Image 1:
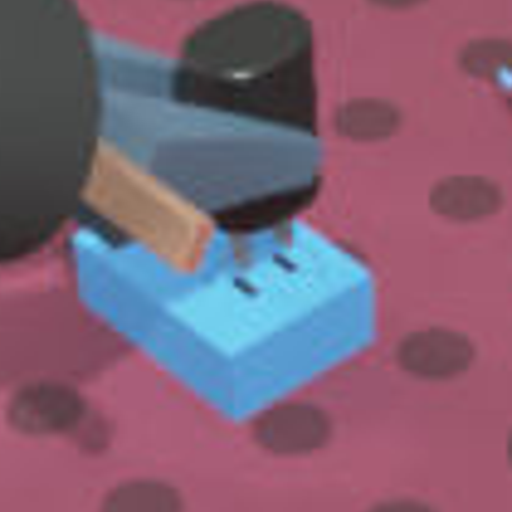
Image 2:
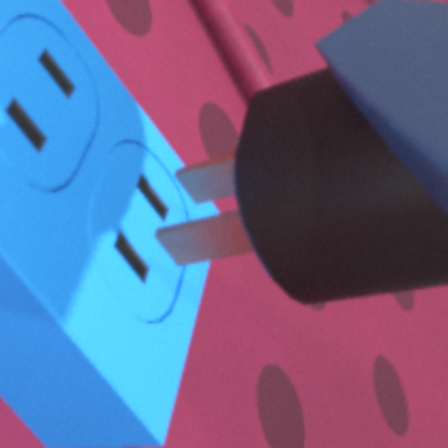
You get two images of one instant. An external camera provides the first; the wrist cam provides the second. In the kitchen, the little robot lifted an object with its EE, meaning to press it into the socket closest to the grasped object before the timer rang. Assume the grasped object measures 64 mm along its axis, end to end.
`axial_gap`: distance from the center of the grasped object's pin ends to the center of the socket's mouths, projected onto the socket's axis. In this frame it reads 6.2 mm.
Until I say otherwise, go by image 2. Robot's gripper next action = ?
It's lined up and straight, so push it straight in.
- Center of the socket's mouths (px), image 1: (265, 275)
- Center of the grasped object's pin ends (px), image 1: (262, 254)
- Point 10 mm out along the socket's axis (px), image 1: (262, 243)
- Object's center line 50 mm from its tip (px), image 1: (250, 86)
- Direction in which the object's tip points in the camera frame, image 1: [0.05, 0.70, 0.71]
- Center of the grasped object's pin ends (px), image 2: (175, 216)
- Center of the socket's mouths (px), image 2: (142, 226)
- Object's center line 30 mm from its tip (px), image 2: (375, 168)
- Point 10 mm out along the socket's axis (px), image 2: (198, 212)
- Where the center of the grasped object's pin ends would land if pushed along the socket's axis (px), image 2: (141, 224)
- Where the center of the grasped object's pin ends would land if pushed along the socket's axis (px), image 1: (263, 274)
